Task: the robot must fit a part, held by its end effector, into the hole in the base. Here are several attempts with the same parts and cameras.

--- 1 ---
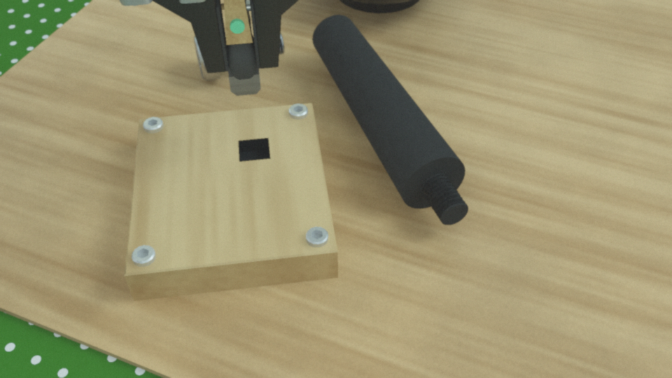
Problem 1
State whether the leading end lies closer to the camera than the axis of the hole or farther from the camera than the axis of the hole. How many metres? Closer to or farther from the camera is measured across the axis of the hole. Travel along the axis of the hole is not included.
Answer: 0.0000 m

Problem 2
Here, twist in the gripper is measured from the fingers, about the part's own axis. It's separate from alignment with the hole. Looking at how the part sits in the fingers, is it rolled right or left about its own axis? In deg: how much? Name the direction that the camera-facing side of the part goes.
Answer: 0 degrees

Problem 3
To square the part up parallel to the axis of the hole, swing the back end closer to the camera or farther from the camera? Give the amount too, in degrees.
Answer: 0 degrees

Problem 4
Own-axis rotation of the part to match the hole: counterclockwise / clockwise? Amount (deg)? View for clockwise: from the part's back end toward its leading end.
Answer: 0 degrees
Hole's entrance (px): (254, 149)
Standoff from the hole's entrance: 0.0261 m

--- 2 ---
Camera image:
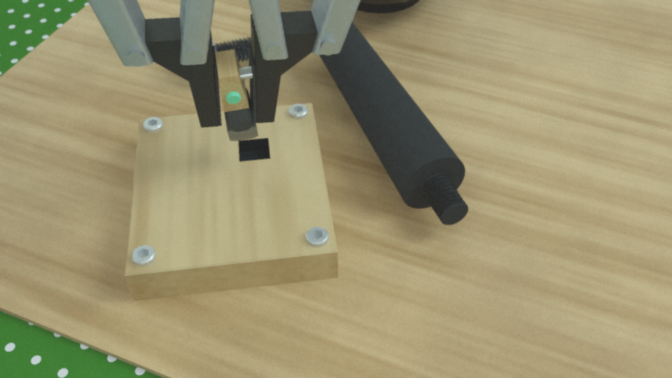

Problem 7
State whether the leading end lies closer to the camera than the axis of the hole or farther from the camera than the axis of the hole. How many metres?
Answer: 0.0032 m closer

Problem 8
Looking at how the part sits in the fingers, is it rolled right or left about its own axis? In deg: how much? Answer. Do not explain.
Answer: 1 degree right

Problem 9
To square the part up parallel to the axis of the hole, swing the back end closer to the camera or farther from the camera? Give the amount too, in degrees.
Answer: 14 degrees farther

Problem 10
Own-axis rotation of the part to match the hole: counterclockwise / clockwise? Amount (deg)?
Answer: 3 degrees clockwise
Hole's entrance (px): (254, 149)
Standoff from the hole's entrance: 0.0114 m

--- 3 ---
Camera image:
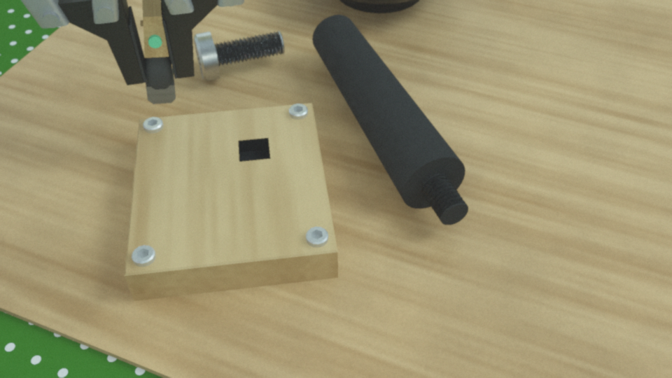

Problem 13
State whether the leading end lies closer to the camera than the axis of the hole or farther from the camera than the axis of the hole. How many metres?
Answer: 0.0203 m farther

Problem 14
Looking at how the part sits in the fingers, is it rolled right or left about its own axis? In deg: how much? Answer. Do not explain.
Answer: 0 degrees

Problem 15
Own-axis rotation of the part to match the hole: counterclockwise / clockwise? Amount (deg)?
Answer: 5 degrees clockwise
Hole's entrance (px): (254, 149)
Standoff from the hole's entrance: 0.0119 m

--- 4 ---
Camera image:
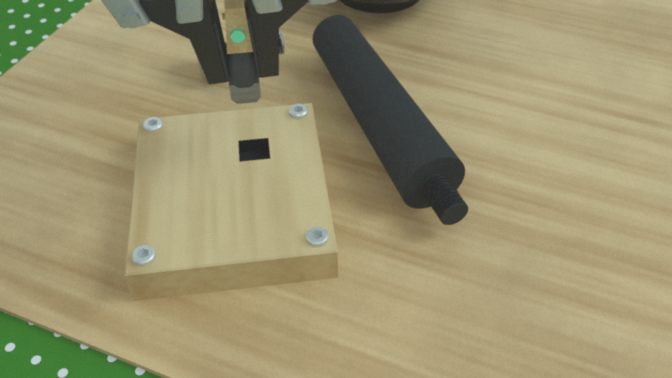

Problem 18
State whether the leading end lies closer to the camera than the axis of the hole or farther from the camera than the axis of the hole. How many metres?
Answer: 0.0001 m closer

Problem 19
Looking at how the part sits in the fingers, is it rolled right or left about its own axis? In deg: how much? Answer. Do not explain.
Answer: 0 degrees

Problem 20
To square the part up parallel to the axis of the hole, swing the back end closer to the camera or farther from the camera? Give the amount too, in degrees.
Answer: 0 degrees

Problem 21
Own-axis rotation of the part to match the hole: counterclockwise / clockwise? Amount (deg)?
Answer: 0 degrees
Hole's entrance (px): (254, 149)
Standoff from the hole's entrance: 0.0230 m

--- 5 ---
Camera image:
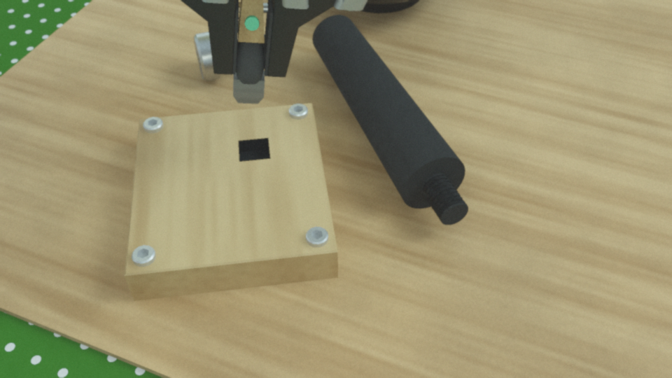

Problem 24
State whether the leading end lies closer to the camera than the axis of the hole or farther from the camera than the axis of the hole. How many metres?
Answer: 0.0043 m closer

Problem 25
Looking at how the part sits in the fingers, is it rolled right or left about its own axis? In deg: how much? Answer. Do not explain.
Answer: 1 degree left

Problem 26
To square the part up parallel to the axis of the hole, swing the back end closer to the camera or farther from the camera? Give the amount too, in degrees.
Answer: 11 degrees closer

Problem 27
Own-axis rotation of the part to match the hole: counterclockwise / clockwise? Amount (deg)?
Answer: 1 degree counterclockwise
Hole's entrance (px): (254, 149)
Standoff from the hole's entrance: 0.0255 m

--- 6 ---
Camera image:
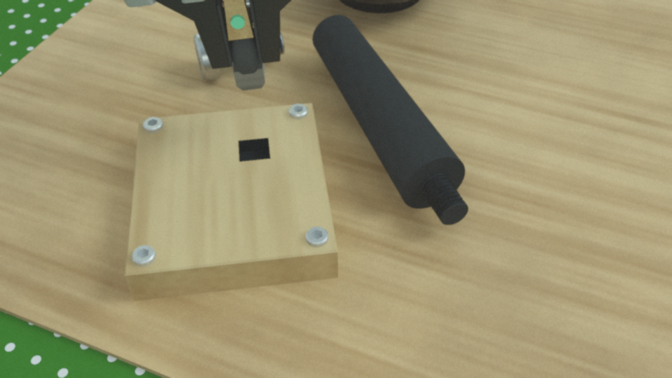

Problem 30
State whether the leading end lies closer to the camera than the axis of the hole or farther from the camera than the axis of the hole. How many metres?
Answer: 0.0072 m farther

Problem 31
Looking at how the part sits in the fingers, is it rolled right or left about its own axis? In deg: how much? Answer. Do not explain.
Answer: 0 degrees

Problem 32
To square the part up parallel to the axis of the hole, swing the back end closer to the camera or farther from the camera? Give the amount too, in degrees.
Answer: 2 degrees closer

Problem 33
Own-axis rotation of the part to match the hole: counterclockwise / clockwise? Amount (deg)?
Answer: 1 degree counterclockwise
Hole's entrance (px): (254, 149)
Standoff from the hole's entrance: 0.0221 m

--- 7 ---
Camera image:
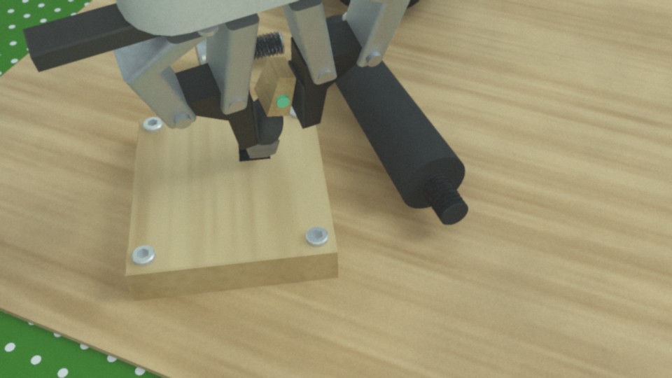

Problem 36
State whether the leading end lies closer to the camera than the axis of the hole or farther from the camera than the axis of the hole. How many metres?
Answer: 0.0062 m closer

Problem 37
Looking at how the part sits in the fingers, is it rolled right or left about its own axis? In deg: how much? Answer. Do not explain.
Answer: 1 degree left

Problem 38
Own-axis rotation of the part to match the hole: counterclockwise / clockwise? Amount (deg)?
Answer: 16 degrees clockwise
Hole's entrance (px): (254, 149)
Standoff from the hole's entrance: 0.0050 m

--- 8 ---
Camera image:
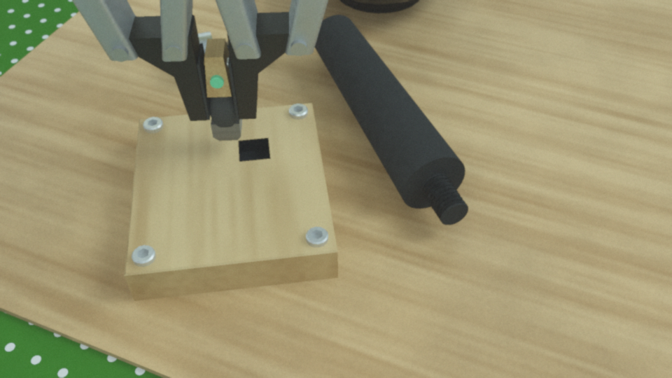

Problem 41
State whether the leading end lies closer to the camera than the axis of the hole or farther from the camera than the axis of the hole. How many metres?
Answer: 0.0022 m farther

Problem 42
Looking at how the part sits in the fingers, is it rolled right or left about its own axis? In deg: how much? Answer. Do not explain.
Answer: 0 degrees

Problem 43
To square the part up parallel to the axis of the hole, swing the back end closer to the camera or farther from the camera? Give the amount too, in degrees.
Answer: 0 degrees

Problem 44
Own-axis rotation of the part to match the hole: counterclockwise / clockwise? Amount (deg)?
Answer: 5 degrees counterclockwise
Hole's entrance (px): (254, 149)
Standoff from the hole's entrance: 0.0063 m
